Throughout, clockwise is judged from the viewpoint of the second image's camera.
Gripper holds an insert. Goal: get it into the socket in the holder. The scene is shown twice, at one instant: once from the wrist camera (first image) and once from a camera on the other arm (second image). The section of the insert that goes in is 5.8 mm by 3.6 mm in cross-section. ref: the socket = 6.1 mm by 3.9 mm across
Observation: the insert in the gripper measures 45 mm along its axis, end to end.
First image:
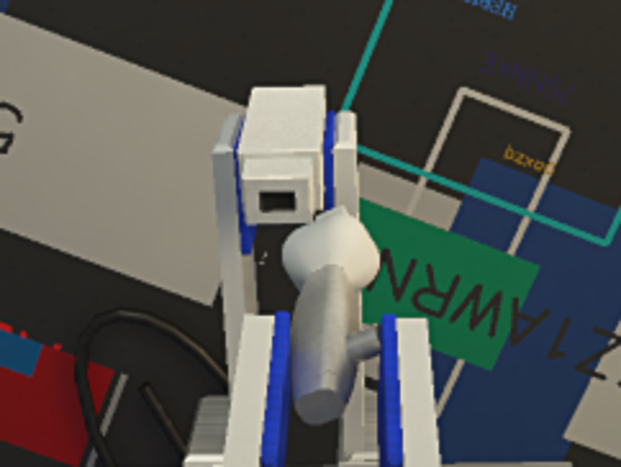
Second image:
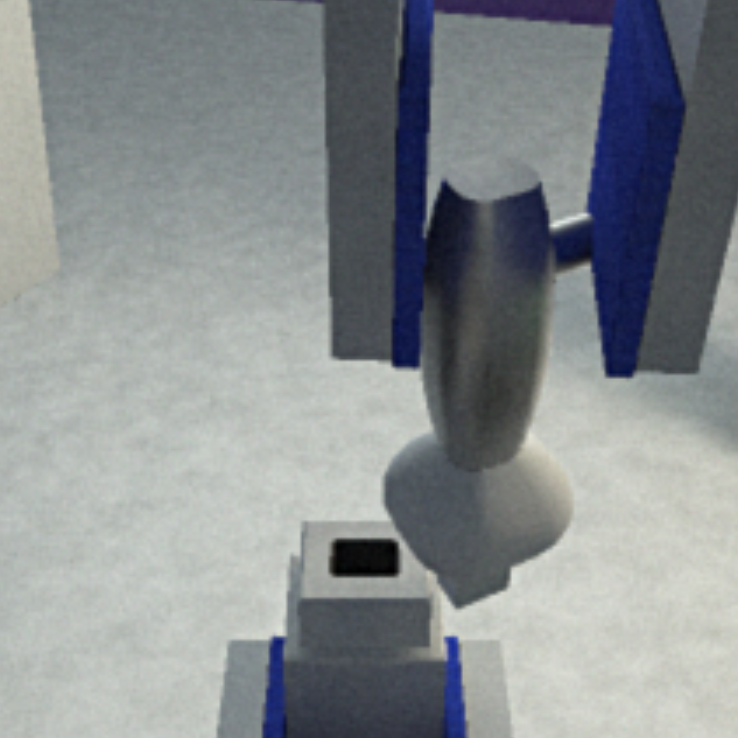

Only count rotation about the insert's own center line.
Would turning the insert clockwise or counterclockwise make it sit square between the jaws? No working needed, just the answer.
Clockwise
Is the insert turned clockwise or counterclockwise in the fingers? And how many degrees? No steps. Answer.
30 degrees counterclockwise
